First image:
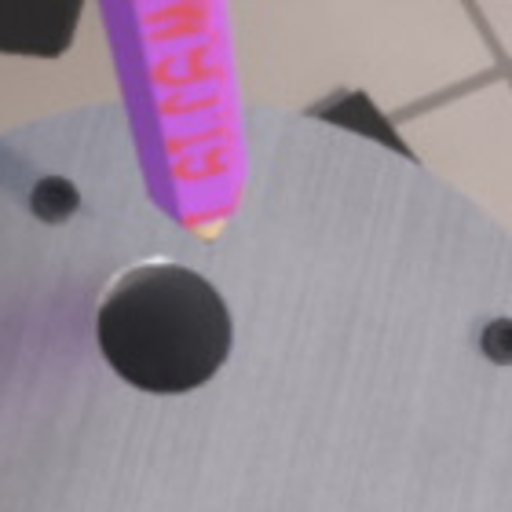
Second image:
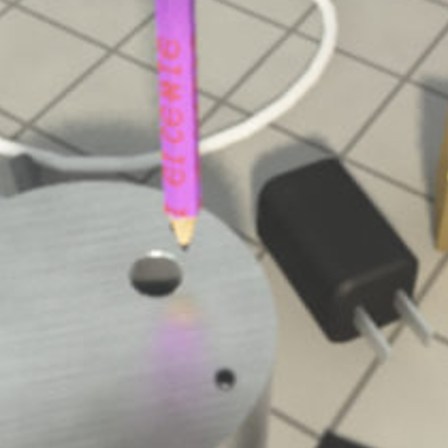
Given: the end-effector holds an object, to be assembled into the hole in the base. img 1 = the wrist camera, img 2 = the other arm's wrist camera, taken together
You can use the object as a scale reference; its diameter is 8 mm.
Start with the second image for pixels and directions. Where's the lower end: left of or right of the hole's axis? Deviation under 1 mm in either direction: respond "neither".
Right
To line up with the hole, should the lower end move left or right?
Left
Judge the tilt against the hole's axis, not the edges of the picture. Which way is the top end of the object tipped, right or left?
It's tipped left.
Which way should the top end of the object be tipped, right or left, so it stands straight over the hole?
It should be tipped right.
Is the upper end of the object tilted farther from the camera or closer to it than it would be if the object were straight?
farther
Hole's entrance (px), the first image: (164, 326)
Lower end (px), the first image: (207, 239)
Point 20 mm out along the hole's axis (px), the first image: (211, 255)
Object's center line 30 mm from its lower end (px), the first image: (172, 56)
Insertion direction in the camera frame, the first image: [-0.15, 0.29, 0.95]
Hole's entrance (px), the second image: (156, 274)
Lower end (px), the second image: (184, 251)
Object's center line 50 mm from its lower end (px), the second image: (176, 37)
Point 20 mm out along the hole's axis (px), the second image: (155, 212)
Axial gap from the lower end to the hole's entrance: 7.2 mm
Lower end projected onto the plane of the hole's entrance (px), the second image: (184, 272)
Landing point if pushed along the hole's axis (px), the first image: (191, 265)
